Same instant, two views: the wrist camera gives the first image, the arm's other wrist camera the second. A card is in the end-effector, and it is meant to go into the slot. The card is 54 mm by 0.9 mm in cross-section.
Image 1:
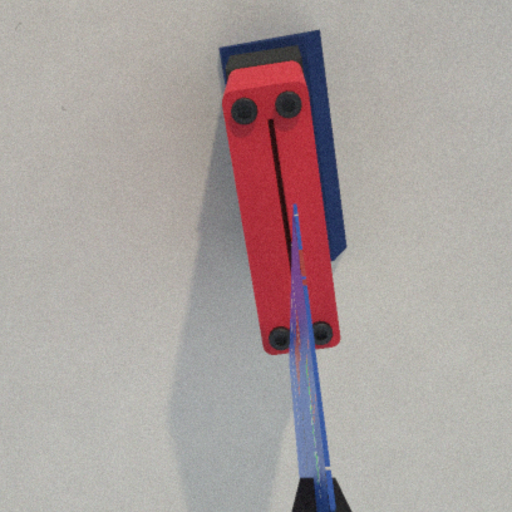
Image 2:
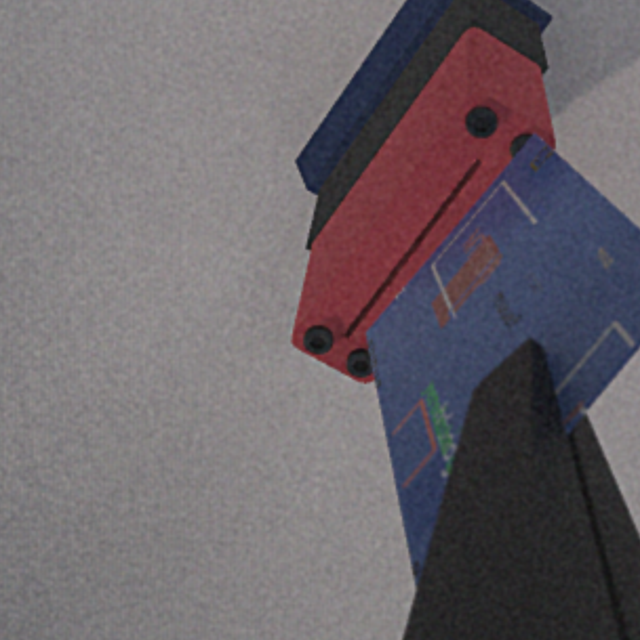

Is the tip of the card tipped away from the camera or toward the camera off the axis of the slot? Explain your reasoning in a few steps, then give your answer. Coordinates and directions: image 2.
Tip at (451, 233)
50 mm back along its center line: (501, 329)
If it were straight, that would be at (452, 396)
The difference has a component of 60.8 px toward the camera
At about 5.14 px/mm, that's 60.8 / 5.14 = 11.8 mm
Its tail end leans asin(11.8 / 50) = 14° that way, so its tip points away from the camera
So: away

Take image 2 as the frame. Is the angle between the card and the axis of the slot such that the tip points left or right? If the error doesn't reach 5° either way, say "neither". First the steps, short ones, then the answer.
Tip at (451, 233)
50 mm back along its center line: (501, 329)
If it were straight, that would be at (452, 396)
The difference has a component of 46.1 px right
At about 6.2 px/mm, that's 46.1 / 6.2 = 7.4 mm
Its tail end leans asin(7.4 / 50) = 9° that way, so its tip points left
So: left

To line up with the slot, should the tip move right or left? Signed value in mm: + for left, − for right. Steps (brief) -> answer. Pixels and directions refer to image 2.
Tip at (451, 233), slot at (410, 252)
Gap along the axis ≈ 12.8 mm
Pushed straight in, it lands at (451, 202)
Its miss has a component of 39.1 px right
Scale that way ≈ 4.55 px/mm
Offset = 39.1 / 4.55 = 8.6 mm
So: 8.6

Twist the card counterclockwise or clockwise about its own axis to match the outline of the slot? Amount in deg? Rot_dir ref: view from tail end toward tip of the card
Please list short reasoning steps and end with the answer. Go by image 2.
Across its tip, its midline runs from (371, 328) to (531, 139)
Matched to the slot, that would run from (385, 338) to (517, 129)
So it's rolled about 8° clockwise
So: 8° counterclockwise

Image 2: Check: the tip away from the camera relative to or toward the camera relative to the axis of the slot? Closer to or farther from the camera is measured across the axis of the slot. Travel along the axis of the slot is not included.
toward

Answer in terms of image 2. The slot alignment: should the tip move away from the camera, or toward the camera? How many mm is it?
12.9 mm away

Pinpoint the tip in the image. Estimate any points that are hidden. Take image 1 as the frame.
(292, 289)

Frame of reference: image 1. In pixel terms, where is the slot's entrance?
(285, 218)

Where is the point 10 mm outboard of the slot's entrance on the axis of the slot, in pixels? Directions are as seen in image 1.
(285, 230)

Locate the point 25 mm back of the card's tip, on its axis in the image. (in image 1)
(299, 356)

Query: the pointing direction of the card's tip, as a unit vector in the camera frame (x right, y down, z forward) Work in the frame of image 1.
[-0.04, -0.59, 0.81]

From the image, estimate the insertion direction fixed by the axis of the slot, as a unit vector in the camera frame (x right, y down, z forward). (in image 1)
[0.01, -0.34, 0.94]

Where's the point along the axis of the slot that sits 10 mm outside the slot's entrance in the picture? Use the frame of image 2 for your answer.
(409, 278)

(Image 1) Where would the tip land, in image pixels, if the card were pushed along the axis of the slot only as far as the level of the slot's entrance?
(291, 270)
